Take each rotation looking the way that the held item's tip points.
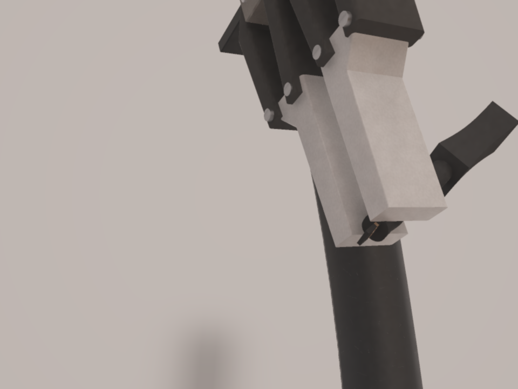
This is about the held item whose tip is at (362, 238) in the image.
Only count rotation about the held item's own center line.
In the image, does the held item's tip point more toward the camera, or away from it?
toward
